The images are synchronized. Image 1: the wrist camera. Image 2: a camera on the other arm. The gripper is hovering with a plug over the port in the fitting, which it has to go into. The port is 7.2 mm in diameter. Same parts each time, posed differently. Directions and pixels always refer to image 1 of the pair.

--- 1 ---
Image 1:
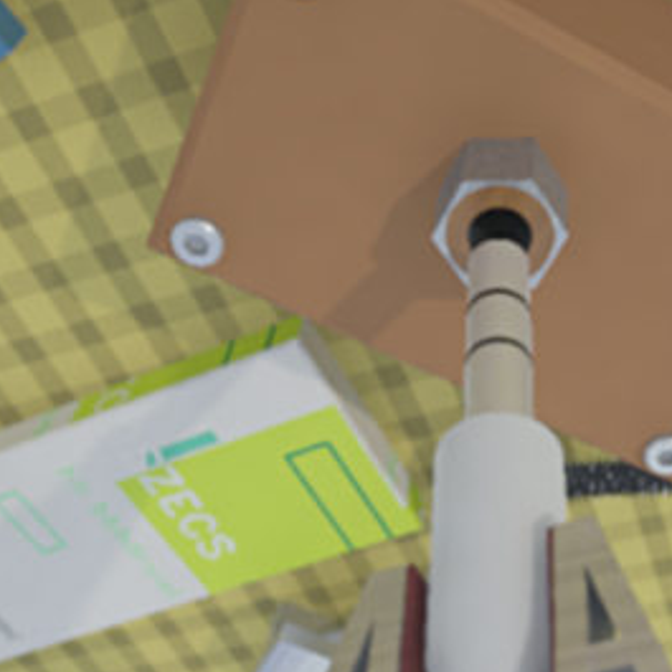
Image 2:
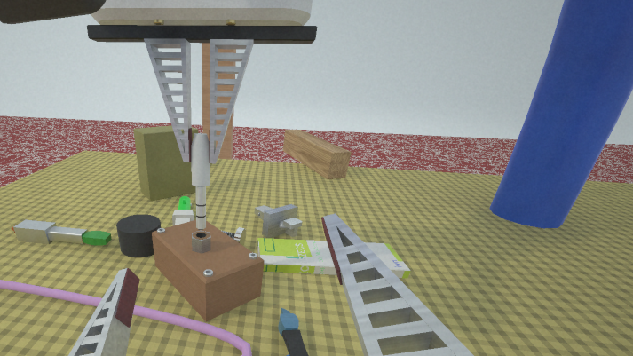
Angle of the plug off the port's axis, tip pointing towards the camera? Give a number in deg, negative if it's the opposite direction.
5

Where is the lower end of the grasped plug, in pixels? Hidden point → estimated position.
[498, 260]

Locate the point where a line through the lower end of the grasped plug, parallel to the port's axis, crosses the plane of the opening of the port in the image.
[500, 237]

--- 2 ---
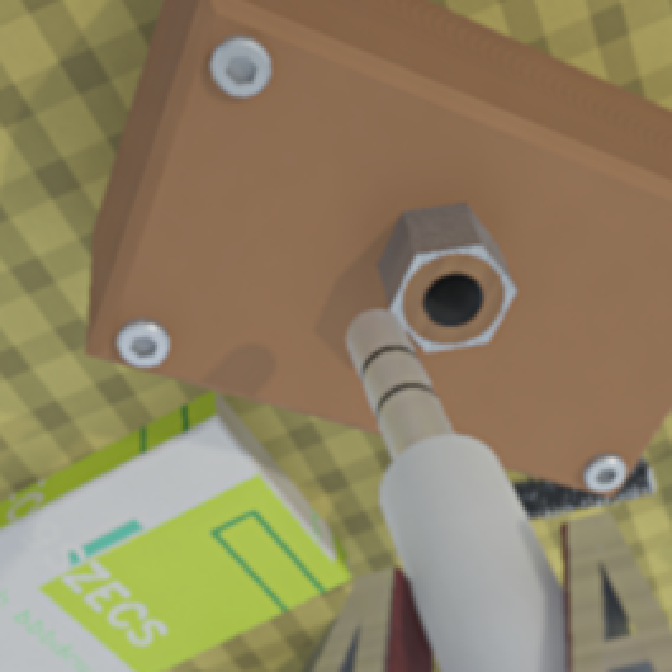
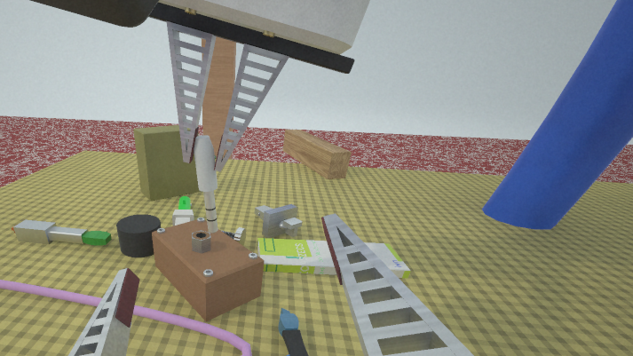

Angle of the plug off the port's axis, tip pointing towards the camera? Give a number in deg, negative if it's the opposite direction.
-3

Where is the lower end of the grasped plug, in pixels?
[373, 332]

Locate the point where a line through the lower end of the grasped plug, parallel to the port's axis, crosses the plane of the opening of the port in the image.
[366, 303]
